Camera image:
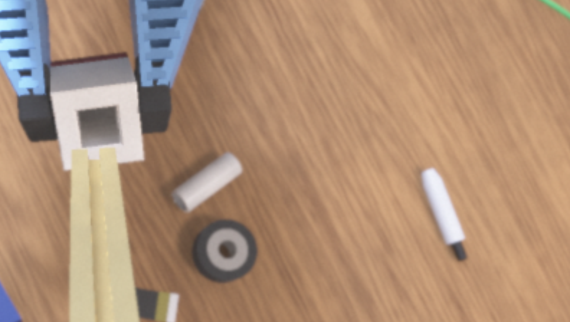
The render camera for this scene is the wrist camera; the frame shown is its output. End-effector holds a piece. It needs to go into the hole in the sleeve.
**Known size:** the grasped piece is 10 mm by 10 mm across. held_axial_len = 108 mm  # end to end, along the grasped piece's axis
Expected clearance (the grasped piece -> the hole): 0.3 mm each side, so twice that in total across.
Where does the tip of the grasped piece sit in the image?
[94, 168]
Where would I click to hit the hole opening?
[98, 128]
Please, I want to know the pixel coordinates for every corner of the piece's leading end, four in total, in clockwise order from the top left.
[71, 149], [115, 147], [116, 186], [74, 188]
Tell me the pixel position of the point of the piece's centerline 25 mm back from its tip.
[97, 220]
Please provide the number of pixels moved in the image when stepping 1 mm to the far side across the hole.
3.6
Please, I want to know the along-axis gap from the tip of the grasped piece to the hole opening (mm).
23
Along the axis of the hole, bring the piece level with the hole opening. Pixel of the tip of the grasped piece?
[90, 128]
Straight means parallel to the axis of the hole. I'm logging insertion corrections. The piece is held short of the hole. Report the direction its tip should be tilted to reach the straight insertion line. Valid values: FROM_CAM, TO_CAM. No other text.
TO_CAM
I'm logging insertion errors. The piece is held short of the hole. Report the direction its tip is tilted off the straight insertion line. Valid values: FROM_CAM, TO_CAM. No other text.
FROM_CAM
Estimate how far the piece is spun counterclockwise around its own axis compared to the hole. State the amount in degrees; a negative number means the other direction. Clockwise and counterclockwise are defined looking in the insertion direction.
-4
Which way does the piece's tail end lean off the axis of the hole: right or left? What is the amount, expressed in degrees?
1 degree left
